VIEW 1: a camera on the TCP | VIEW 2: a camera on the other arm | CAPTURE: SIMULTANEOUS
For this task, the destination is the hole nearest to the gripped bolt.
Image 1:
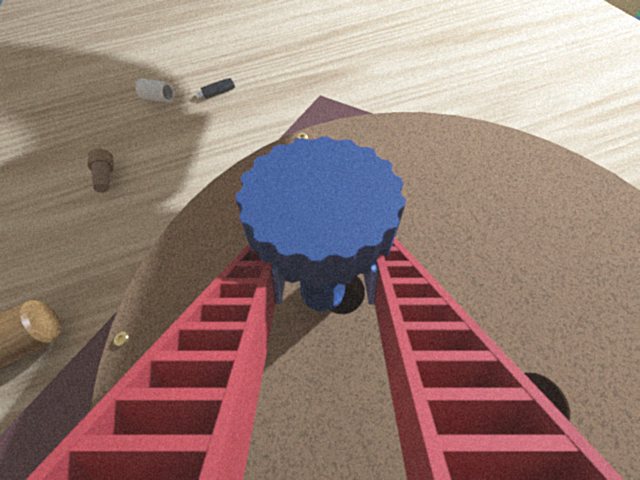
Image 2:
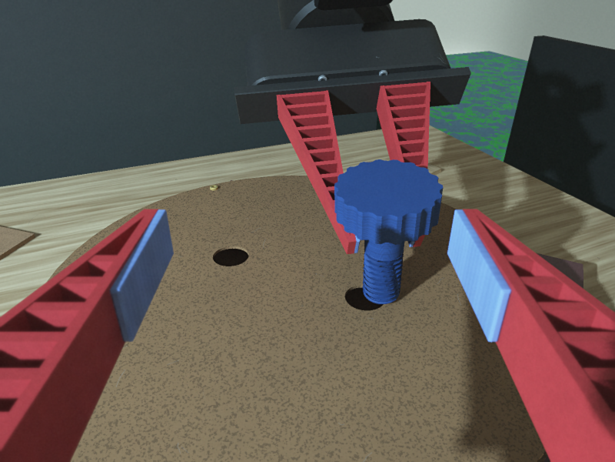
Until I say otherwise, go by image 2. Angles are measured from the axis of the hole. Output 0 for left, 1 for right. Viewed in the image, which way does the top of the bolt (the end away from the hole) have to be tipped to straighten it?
1

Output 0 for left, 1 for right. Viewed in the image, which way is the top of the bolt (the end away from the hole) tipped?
0

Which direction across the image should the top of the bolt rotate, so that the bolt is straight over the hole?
Right

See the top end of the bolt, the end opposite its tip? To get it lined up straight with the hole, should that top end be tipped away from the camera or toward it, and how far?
Away from the camera, 6.7 degrees.

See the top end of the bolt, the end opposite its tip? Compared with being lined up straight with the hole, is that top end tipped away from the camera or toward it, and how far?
Toward the camera, 6.7 degrees.

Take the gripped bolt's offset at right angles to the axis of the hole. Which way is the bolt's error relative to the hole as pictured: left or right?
Right

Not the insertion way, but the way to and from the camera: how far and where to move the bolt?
3.3 mm closer to the camera

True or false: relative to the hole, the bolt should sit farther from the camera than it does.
False
